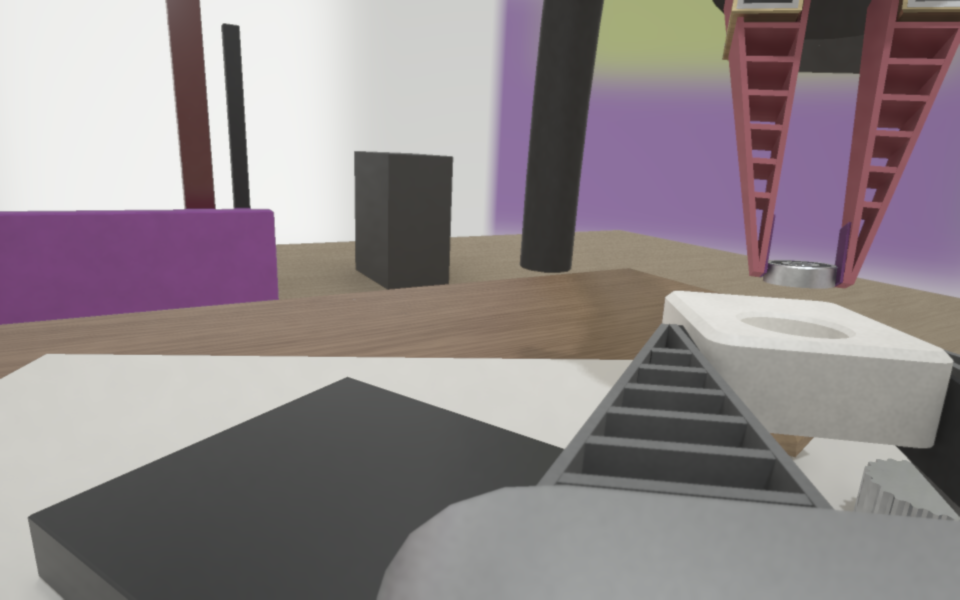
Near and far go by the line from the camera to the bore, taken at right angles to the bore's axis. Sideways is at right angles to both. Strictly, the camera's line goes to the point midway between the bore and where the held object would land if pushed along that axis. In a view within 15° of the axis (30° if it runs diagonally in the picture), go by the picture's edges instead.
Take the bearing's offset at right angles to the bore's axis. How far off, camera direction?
56.0 mm too far from the camera.
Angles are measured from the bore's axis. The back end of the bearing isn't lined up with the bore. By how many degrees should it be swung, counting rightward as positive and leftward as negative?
+2°
